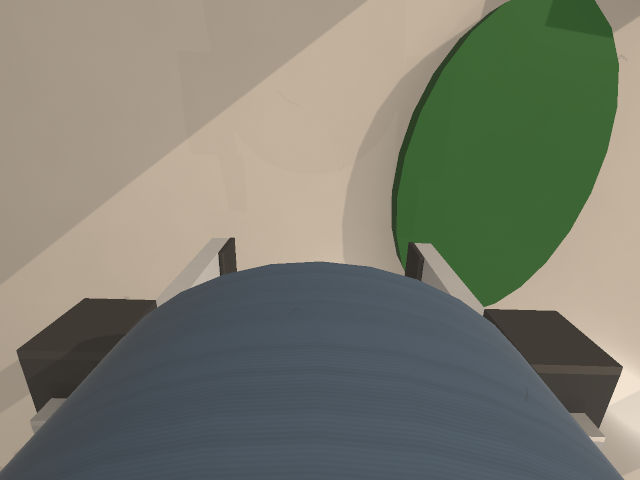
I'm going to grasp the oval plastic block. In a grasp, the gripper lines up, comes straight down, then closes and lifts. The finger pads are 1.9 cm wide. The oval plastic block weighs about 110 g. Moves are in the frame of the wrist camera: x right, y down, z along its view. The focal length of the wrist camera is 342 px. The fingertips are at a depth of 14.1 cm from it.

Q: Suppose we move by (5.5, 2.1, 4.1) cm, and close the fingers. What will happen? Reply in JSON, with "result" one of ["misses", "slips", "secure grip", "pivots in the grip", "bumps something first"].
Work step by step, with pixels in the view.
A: Open fingertips: (358, 294) and (490, 297)
Their height above the table: 0.4 cm
Way in: a finger hits the oval plastic block at (505, 290).
Answer: {"result": "bumps something first"}
